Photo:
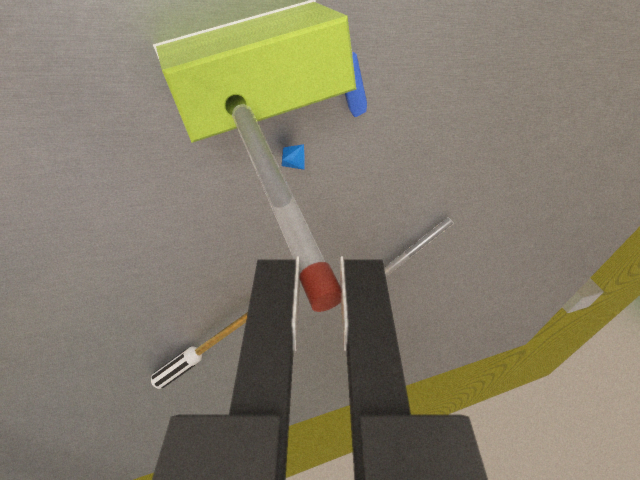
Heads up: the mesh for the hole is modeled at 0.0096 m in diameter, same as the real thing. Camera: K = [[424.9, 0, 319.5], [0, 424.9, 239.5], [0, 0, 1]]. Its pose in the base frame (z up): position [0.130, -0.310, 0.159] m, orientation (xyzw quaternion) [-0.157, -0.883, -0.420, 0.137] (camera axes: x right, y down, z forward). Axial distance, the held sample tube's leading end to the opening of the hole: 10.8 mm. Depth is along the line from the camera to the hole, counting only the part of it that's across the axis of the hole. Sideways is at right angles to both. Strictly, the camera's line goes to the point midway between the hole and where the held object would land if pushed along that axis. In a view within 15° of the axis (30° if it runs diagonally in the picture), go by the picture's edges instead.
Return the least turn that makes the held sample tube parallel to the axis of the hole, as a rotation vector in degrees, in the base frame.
[15, -2, 0]

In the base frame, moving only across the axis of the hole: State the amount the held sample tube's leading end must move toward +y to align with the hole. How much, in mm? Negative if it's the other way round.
+0.7

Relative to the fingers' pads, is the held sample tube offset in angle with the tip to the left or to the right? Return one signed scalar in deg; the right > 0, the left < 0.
-21

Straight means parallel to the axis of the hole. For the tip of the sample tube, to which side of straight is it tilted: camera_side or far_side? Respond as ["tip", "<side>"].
["tip", "camera_side"]

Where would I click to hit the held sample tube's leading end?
[241, 112]

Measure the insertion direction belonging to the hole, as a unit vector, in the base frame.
[0.01, 0.20, -0.98]

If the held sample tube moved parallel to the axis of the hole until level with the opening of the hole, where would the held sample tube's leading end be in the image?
[236, 104]

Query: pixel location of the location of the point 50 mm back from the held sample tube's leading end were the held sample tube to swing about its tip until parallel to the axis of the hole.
[272, 162]

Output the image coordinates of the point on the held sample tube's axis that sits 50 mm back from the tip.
[278, 192]

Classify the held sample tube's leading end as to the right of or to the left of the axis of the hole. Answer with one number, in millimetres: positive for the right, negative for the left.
+0.5

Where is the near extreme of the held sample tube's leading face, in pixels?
[237, 105]

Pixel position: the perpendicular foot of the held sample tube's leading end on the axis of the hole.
[241, 114]

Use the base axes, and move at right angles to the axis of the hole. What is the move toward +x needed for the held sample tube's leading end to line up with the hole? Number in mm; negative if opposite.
+0.4

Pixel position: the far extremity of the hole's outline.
[241, 115]

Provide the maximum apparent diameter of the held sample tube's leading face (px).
18 px

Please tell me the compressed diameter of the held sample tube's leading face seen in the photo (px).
16 px

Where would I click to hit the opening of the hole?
[236, 106]

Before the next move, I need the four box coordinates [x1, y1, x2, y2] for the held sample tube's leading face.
[232, 104, 250, 120]

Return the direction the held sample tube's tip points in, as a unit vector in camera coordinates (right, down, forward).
[-0.37, -0.74, 0.56]

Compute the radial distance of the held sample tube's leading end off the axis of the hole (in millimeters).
0.8 mm

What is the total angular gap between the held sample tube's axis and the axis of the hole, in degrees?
15°
